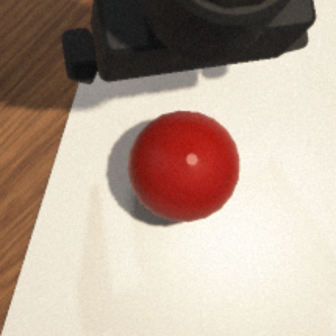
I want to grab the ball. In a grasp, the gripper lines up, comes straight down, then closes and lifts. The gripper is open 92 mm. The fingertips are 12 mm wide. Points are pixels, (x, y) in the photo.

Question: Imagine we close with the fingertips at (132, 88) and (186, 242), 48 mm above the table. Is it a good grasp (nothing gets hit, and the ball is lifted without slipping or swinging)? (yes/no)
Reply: no
